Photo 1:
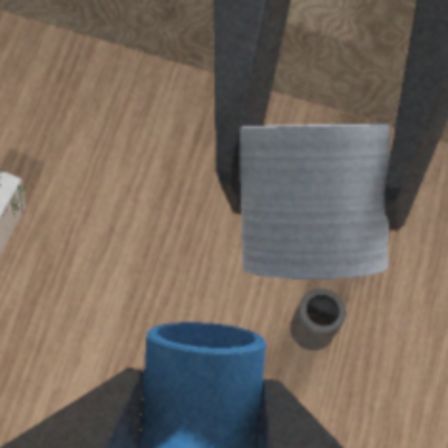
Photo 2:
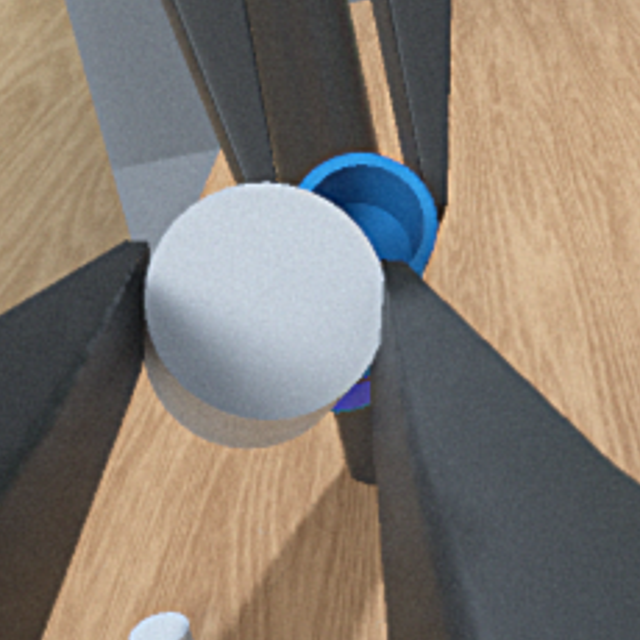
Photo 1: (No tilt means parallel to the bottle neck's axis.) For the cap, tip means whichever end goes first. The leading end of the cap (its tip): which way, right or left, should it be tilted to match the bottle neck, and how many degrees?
Left, 5.5°
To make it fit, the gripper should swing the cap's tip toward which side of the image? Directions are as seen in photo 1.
Left
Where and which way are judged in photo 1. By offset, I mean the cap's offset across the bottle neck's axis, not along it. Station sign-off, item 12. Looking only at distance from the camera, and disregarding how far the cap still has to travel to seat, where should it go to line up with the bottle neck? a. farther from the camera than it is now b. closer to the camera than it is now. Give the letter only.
b
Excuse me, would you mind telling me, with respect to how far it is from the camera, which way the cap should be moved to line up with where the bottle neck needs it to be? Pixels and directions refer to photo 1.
Nearer the camera
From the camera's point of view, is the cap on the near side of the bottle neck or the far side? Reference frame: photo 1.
The far side.
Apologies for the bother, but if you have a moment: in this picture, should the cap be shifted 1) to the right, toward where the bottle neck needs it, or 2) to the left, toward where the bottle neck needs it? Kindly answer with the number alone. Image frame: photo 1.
2
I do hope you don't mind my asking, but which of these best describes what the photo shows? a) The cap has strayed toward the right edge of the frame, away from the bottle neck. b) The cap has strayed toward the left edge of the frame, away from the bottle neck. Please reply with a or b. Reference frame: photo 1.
a
